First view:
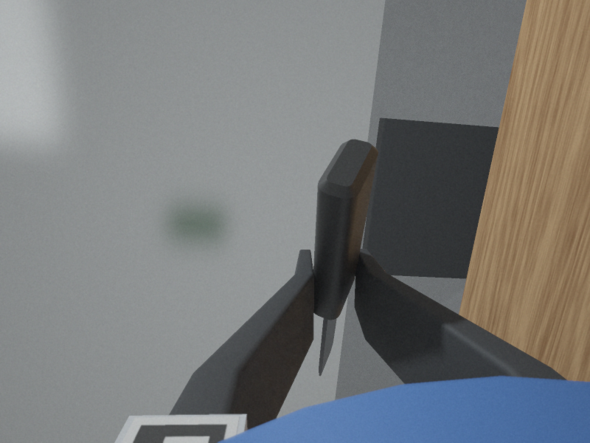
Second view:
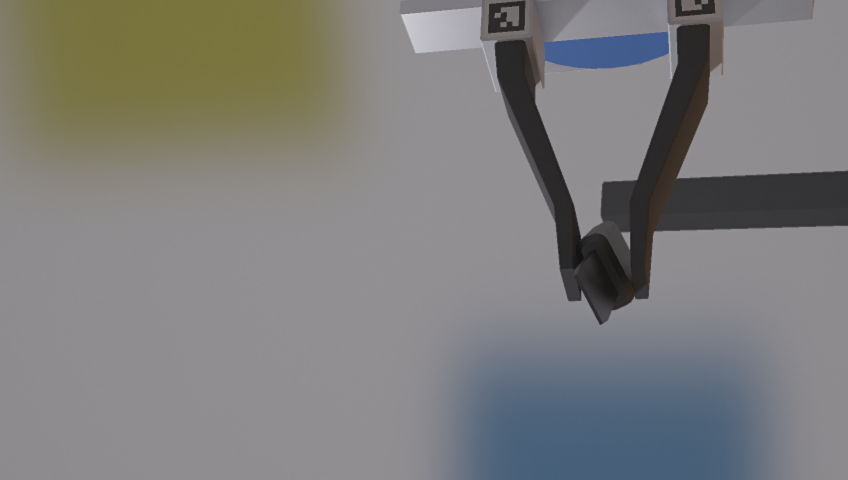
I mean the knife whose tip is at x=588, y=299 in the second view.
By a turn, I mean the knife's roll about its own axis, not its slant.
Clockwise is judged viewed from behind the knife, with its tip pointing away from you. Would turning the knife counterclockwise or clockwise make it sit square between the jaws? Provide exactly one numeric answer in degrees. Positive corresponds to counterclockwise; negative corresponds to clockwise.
+25
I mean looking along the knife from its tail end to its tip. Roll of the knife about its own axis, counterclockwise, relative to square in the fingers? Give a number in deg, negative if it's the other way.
-25
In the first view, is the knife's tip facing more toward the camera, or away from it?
away
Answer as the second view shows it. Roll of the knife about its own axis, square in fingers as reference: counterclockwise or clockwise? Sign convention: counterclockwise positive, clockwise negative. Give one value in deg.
+25
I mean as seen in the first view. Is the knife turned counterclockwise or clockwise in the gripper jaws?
clockwise
